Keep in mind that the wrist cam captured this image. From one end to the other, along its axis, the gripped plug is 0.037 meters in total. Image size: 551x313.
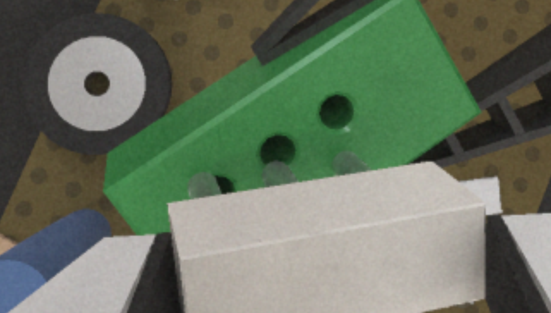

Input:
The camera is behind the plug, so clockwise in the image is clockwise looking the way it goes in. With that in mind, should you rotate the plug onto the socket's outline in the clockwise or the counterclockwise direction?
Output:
Rotate it in the counterclockwise direction.
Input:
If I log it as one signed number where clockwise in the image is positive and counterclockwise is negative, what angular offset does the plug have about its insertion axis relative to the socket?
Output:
27.9°
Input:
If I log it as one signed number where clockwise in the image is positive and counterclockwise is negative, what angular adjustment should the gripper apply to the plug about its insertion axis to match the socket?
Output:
-27.9°
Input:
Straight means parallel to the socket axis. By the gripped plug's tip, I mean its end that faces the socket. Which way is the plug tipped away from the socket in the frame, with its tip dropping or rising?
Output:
rising
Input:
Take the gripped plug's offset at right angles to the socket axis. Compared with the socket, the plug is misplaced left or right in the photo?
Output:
Left
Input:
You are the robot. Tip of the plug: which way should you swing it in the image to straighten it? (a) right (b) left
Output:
a
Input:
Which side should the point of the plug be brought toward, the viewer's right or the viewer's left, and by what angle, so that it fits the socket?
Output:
The viewer's right, 2.0°
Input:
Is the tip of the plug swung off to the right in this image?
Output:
No.
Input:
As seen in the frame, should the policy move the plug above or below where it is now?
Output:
Above
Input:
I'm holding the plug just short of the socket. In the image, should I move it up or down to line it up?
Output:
up
